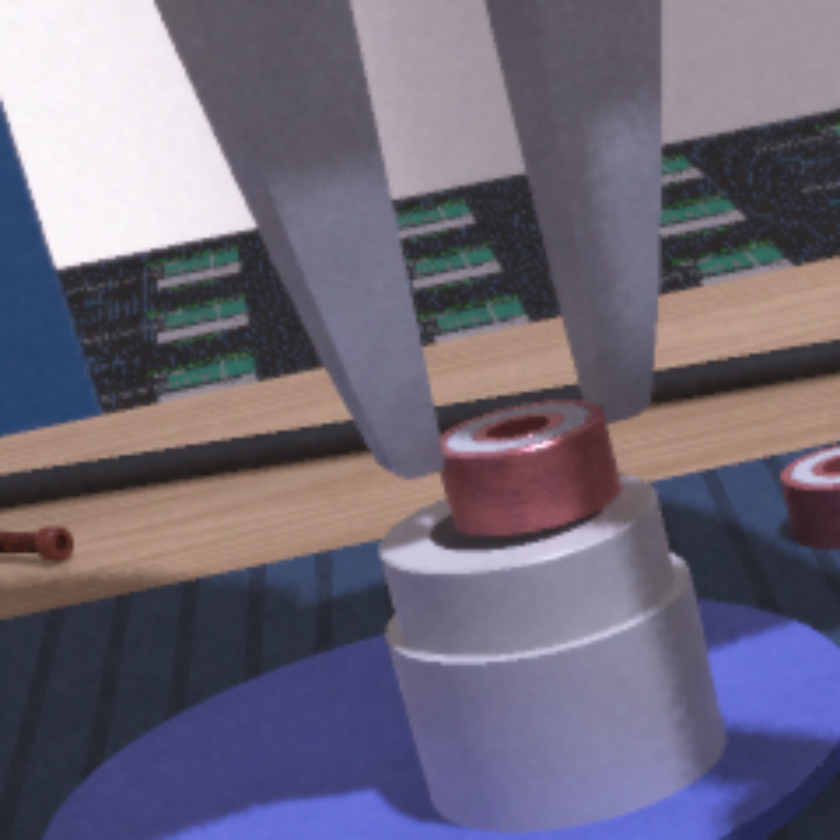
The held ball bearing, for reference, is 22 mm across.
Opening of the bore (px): [518, 518]
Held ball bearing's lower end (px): [538, 504]
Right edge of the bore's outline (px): [605, 499]
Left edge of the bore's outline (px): [429, 537]
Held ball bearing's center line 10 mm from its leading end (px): [518, 430]
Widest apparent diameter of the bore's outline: 180 px
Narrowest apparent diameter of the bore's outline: 53 px
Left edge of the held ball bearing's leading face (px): [454, 524]
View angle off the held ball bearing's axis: 74°
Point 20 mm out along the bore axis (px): [480, 366]
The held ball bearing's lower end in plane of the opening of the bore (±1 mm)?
Yes
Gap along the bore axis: 0.4 mm
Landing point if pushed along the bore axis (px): [539, 508]
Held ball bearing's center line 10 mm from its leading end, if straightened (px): [520, 430]
